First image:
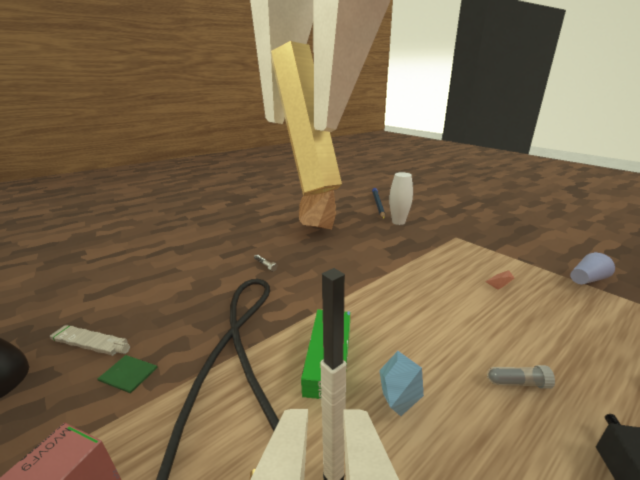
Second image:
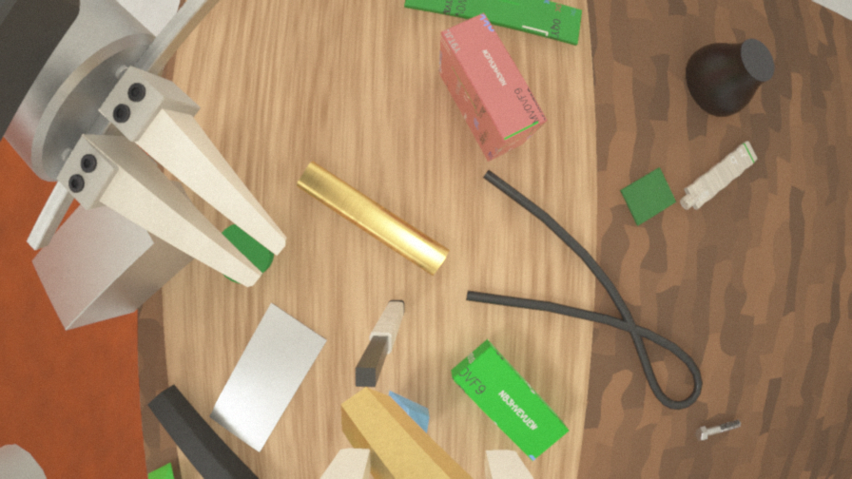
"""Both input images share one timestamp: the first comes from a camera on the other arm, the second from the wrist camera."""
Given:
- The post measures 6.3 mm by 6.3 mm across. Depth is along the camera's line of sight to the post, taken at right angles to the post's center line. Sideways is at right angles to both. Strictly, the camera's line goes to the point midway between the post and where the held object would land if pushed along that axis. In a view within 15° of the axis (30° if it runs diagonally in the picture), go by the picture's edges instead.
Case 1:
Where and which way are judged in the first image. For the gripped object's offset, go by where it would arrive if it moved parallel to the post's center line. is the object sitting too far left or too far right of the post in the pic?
too far left
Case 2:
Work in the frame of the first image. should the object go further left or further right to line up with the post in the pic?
further right
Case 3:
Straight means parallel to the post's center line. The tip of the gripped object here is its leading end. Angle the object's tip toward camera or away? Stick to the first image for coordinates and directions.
away
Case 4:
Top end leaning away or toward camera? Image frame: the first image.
away
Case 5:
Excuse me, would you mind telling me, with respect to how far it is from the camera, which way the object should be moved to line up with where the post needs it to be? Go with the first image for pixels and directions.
Nearer the camera
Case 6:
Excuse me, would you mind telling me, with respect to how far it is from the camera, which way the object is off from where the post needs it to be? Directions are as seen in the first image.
Too far from the camera
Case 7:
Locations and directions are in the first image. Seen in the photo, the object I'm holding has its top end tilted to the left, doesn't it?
Yes
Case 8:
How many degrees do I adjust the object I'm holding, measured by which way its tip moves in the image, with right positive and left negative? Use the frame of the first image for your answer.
-13°
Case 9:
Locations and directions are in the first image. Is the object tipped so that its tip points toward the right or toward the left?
Its tip points toward the right.
